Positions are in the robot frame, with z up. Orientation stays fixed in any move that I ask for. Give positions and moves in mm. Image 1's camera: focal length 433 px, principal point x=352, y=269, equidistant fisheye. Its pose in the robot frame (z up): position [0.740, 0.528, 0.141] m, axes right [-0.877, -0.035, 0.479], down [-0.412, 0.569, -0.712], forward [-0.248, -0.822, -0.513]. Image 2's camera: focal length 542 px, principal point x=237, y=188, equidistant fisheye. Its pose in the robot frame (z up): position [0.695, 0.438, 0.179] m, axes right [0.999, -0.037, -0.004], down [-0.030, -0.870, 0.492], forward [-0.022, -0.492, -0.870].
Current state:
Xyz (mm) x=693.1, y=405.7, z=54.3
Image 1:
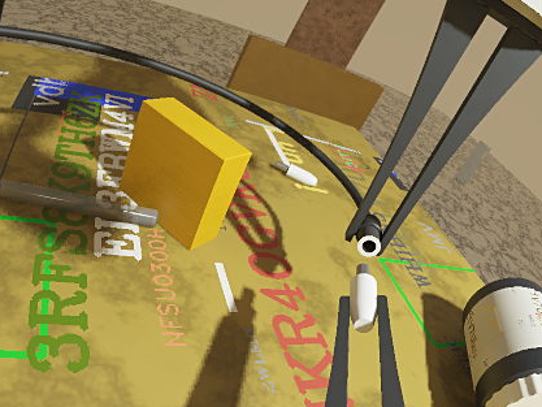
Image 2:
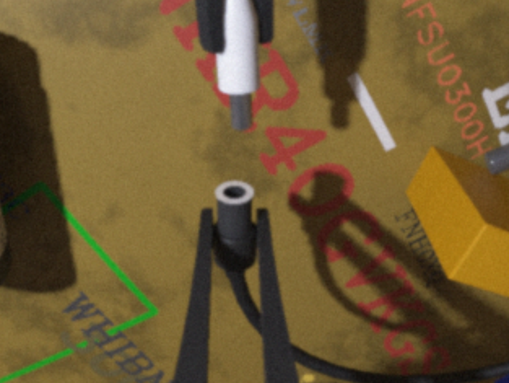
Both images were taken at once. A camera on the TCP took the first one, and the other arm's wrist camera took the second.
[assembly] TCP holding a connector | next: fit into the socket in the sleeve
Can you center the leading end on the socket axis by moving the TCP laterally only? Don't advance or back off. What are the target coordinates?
x=691.1, y=405.6, z=56.4
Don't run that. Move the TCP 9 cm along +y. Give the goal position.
x=693.1, y=495.7, z=54.3
